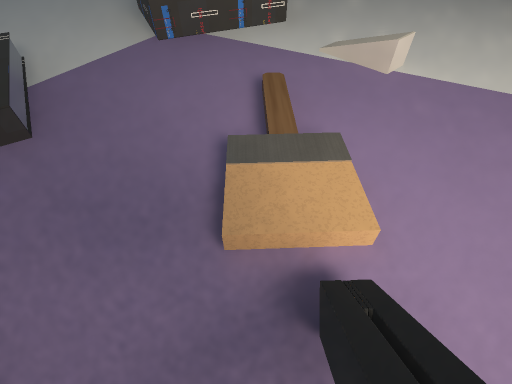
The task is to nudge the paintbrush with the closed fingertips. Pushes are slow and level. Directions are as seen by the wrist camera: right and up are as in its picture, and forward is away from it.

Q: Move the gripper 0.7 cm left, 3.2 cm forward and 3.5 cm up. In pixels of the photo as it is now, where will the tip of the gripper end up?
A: (308, 206)

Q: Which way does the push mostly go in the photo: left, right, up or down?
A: up

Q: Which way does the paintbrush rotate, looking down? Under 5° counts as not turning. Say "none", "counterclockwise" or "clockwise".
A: none

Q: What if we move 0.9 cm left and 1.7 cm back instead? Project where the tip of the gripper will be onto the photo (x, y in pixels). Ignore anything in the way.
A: (334, 334)

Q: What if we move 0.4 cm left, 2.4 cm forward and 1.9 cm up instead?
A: (319, 241)

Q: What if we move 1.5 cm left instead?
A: (302, 308)

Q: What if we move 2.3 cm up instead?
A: (345, 242)
